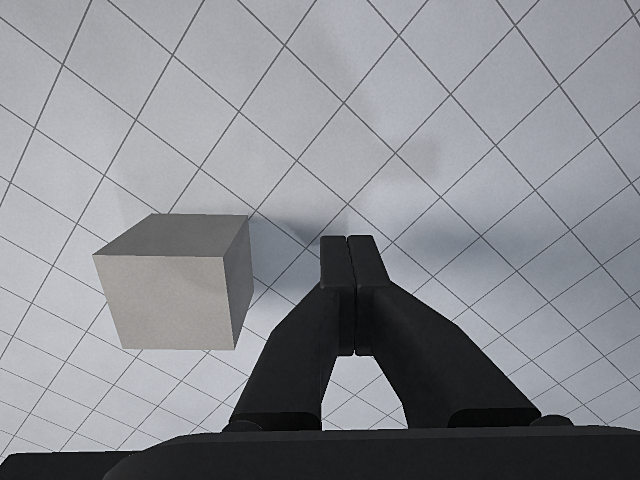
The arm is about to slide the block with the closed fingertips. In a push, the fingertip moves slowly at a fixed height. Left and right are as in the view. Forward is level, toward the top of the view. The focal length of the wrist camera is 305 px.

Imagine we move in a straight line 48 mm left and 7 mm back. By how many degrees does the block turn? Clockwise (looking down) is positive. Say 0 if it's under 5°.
0

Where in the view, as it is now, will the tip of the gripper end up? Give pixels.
(202, 285)

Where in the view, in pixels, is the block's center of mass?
(190, 276)

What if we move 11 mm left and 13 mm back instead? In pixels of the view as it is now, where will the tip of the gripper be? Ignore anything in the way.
(312, 298)
